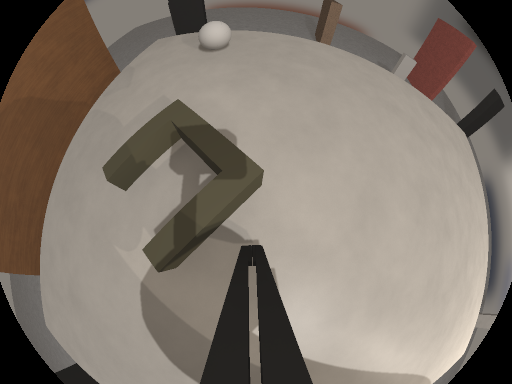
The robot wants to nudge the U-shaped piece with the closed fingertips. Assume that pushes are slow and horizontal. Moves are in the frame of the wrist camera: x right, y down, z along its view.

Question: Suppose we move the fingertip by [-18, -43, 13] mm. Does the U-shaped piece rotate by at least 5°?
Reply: Yes.

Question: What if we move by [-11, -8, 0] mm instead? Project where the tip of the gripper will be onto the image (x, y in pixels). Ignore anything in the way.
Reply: [237, 237]

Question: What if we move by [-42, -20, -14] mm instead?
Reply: [189, 223]
